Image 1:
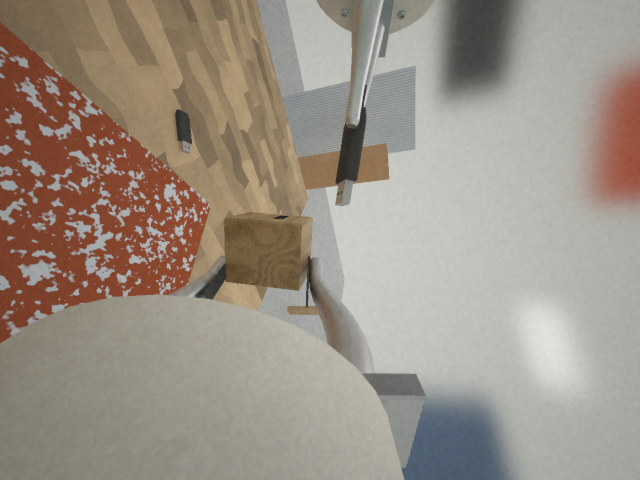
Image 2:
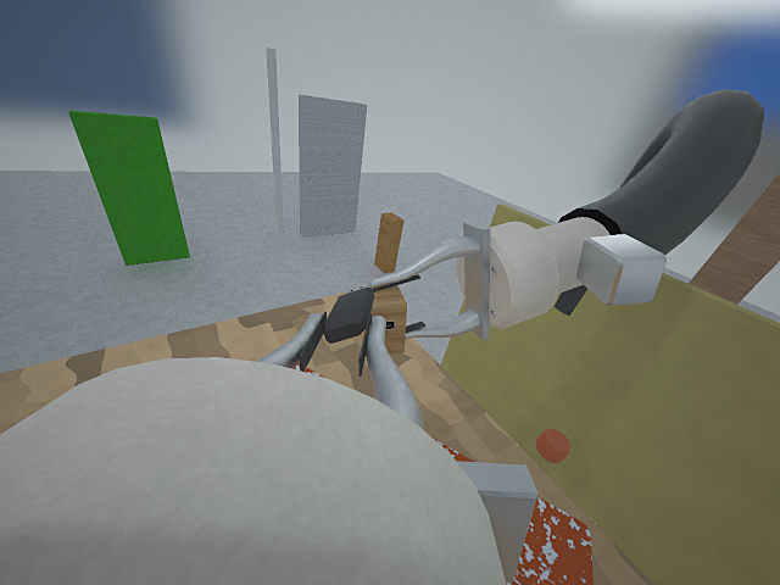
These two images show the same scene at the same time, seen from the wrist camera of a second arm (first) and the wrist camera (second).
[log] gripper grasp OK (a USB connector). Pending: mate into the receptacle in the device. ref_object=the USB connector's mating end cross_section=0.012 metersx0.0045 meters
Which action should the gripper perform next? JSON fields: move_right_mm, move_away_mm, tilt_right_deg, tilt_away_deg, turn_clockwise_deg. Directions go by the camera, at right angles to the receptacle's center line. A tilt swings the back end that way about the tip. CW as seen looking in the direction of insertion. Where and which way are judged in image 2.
{"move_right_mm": 7.3, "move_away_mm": 31.0, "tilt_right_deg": 12, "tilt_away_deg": 7, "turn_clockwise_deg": 21}
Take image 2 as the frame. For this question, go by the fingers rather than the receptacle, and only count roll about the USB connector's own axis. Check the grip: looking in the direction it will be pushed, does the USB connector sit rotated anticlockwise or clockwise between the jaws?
It sits rotated anticlockwise between the jaws.
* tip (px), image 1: (342, 204)
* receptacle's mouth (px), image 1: (281, 217)
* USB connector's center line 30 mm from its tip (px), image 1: (350, 147)
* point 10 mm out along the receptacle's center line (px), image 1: (281, 196)
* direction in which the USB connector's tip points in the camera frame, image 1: [-0.15, 0.99, 0.00]
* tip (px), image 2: (359, 289)
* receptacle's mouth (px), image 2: (383, 325)
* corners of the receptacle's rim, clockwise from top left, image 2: (373, 322), (394, 321), (393, 328), (373, 330)
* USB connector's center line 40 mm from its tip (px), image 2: (346, 323)
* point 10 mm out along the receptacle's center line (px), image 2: (386, 334)
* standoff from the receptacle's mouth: 7.1 mm
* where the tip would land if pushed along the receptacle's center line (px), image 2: (358, 284)
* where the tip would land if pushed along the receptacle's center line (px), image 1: (341, 218)
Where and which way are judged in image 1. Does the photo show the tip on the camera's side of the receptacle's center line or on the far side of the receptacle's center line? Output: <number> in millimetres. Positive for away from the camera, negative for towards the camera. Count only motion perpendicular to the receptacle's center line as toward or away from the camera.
9.9
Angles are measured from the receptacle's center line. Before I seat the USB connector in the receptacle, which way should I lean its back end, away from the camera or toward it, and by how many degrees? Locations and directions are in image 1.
Toward the camera, by 12 degrees.
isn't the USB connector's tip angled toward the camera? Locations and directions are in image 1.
yes
